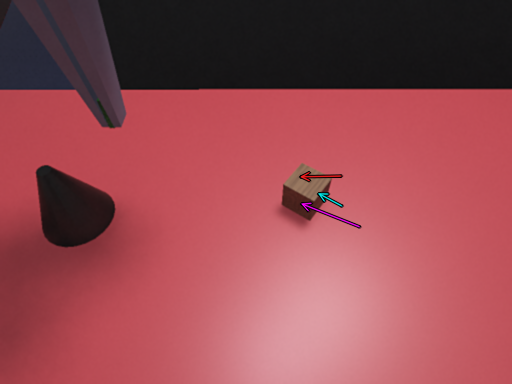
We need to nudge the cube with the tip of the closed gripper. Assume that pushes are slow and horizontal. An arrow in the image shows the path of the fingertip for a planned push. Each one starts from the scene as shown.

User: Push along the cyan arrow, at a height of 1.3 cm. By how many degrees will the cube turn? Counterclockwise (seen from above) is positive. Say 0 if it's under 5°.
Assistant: 31

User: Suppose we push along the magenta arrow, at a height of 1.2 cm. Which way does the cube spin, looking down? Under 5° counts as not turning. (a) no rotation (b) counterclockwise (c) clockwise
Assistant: c

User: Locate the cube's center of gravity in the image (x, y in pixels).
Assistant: (305, 191)
